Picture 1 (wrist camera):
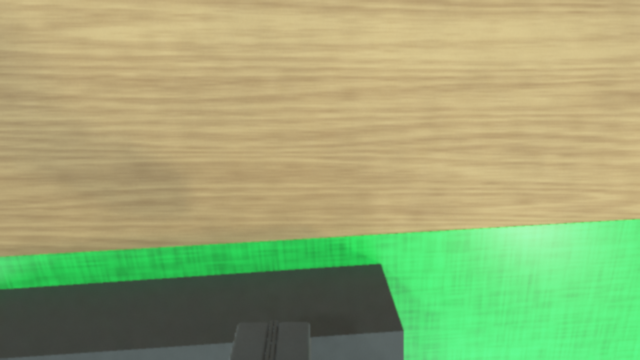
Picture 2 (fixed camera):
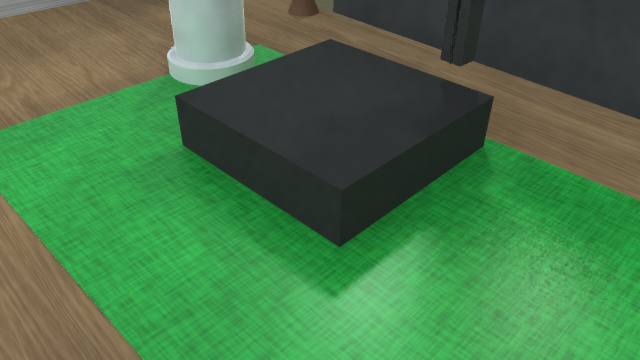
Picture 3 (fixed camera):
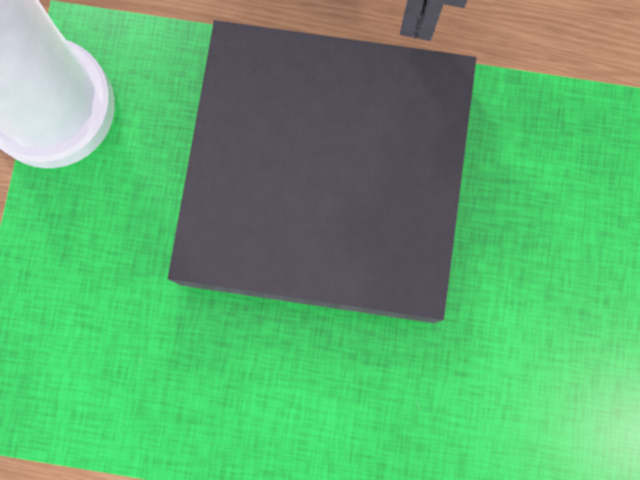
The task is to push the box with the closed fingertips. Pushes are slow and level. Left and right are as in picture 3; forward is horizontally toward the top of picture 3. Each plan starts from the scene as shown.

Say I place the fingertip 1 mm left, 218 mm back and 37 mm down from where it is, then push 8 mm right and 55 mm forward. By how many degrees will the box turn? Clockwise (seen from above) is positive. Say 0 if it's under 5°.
-10

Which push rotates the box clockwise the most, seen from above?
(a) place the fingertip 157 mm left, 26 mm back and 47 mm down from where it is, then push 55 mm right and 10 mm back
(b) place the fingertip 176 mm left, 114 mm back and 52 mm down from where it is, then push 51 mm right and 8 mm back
(a)

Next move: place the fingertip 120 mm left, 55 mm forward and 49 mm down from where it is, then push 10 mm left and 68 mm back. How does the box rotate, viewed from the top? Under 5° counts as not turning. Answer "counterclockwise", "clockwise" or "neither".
counterclockwise

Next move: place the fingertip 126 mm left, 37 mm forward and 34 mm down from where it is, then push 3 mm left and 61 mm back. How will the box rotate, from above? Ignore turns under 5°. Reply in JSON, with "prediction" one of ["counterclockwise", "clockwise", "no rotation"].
{"prediction": "counterclockwise"}

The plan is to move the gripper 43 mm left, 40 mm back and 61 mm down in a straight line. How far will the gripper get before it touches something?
About 21 mm

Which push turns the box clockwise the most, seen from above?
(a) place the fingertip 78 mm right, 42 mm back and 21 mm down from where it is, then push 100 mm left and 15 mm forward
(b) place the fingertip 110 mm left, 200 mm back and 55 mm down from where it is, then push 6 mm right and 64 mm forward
(b)
